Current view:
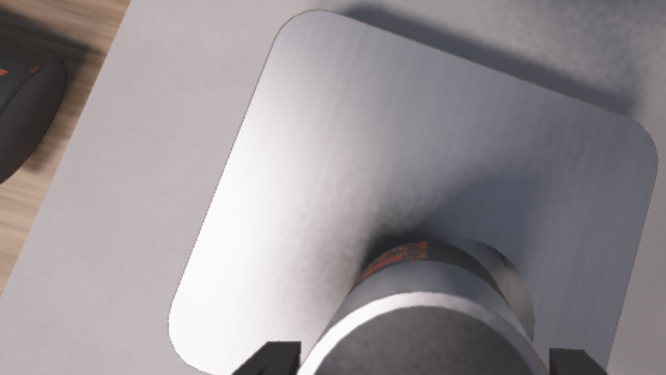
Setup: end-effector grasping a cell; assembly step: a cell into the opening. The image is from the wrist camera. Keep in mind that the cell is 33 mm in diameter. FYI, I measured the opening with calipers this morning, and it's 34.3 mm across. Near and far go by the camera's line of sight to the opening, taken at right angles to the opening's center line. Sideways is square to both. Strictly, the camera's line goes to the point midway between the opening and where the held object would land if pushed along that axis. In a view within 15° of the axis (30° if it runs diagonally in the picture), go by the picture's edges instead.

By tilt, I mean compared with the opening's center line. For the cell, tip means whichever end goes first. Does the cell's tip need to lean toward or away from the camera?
It needs to lean toward the camera.
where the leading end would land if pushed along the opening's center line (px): (422, 321)
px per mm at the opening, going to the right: 5.0
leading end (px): (425, 329)
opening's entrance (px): (453, 324)
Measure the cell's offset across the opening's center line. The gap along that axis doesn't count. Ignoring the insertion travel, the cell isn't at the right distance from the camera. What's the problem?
It's too close to the camera.
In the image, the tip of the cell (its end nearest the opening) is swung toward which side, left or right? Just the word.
right
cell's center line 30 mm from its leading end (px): (424, 371)
